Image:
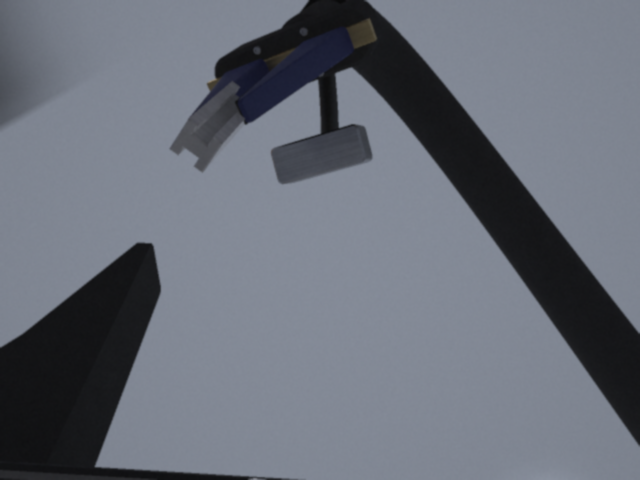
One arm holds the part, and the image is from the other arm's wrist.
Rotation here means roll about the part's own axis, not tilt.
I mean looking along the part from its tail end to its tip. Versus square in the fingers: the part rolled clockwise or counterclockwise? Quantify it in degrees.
31.4° clockwise
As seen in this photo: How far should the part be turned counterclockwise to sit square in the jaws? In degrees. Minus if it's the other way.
-31.4
